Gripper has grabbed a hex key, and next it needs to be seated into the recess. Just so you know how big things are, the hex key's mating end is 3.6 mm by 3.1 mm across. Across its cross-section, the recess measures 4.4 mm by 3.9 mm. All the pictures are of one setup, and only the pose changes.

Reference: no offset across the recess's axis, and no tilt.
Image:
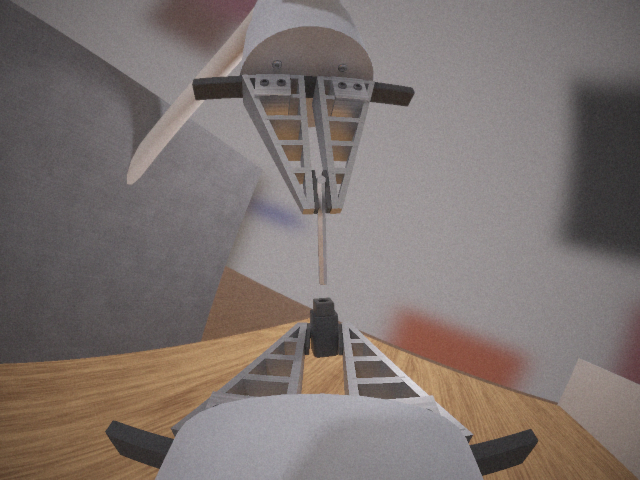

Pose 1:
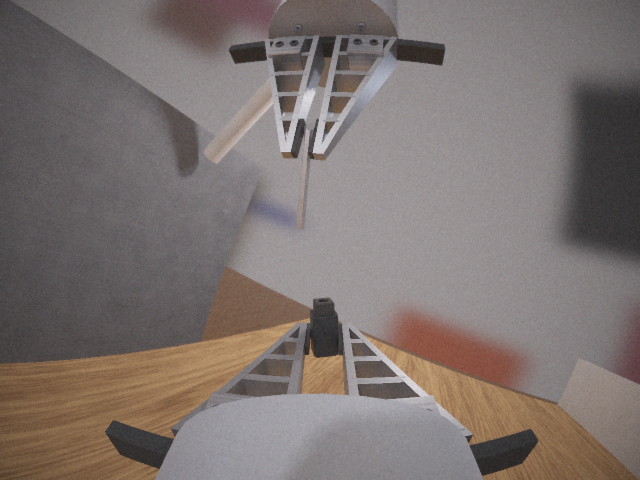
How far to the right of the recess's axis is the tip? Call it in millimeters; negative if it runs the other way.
-8.8
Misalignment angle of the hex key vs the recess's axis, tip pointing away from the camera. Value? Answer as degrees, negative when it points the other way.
4
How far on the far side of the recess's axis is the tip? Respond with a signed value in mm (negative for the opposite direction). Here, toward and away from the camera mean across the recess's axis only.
3.6
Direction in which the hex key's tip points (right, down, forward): [-0.09, 0.98, 0.16]

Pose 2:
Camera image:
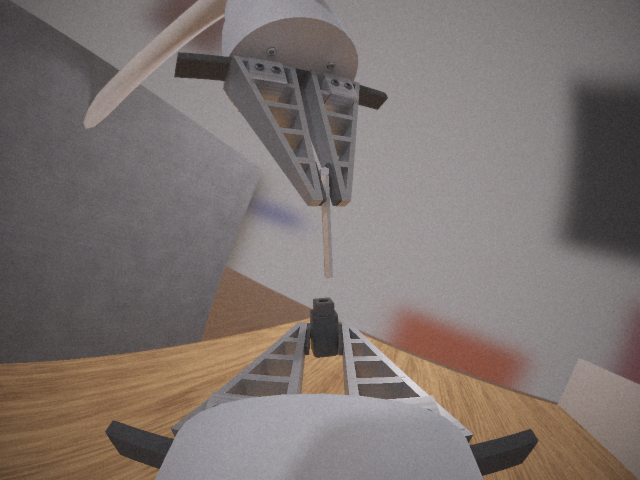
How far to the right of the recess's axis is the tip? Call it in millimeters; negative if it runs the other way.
2.4
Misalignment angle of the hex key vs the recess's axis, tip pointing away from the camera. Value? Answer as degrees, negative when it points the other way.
3
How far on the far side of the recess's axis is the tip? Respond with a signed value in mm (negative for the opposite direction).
-0.6
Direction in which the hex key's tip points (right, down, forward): [0.05, 0.99, 0.13]

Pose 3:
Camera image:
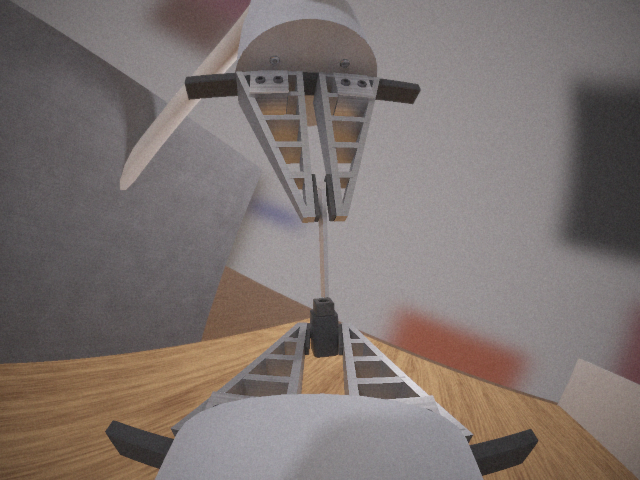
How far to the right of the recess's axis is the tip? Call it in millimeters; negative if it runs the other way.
0.7
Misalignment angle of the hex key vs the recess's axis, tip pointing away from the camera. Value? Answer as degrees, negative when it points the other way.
1
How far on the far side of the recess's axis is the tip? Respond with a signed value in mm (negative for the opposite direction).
-8.2
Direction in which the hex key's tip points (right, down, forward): [0.03, 0.99, 0.10]

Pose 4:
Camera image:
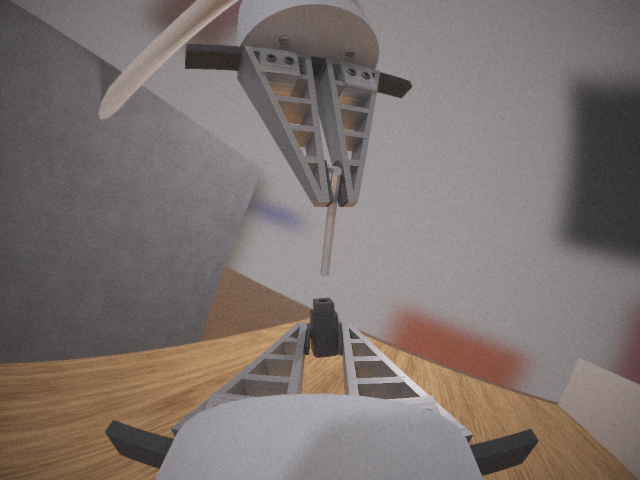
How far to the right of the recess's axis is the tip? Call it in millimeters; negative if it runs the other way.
0.7
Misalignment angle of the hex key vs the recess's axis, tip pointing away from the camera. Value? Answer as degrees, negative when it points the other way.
11
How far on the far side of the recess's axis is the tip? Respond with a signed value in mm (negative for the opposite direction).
1.2
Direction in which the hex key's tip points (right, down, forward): [-0.10, 0.96, 0.27]

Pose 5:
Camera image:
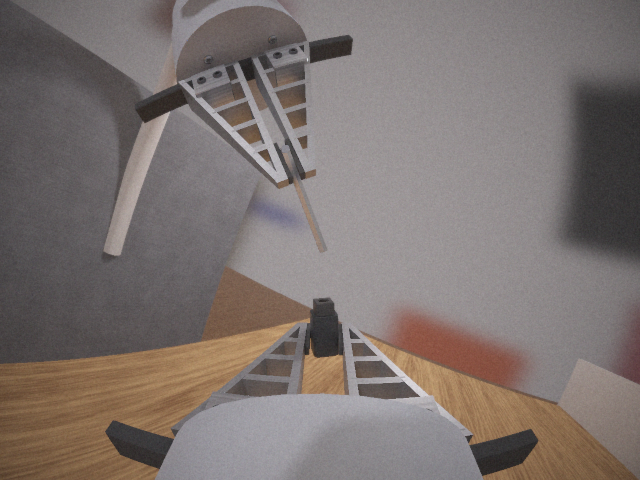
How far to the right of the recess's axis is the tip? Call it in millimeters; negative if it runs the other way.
0.6
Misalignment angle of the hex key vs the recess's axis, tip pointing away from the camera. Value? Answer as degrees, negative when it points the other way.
4
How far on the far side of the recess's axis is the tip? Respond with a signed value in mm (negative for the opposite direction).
-3.6
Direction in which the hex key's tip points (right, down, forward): [0.35, 0.93, 0.14]

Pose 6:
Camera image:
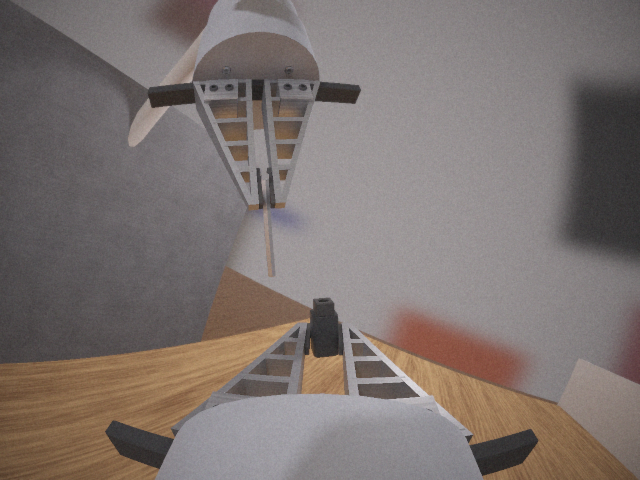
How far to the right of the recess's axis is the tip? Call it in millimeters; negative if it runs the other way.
-21.5
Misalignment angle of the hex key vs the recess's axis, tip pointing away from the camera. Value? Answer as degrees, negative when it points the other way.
-1
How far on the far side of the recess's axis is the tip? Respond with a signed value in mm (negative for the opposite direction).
6.5
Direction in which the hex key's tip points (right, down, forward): [0.06, 0.99, 0.08]

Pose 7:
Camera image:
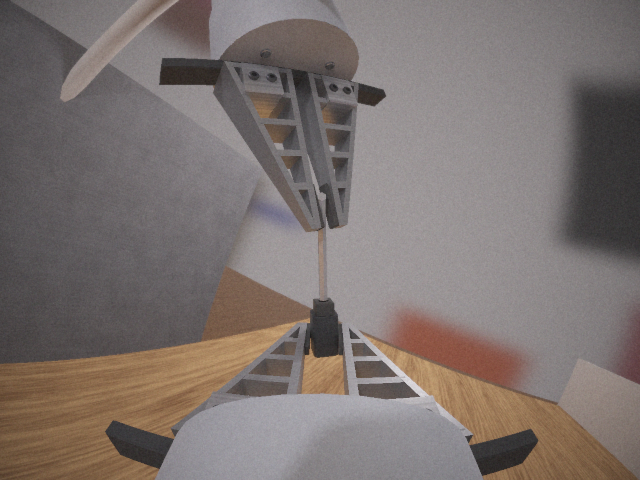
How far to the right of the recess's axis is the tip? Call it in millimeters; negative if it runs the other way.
0.0
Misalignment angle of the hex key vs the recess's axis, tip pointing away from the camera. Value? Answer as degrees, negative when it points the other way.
0
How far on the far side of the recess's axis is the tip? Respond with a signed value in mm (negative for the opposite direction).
0.0
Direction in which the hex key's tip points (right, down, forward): [0.02, 1.00, 0.09]
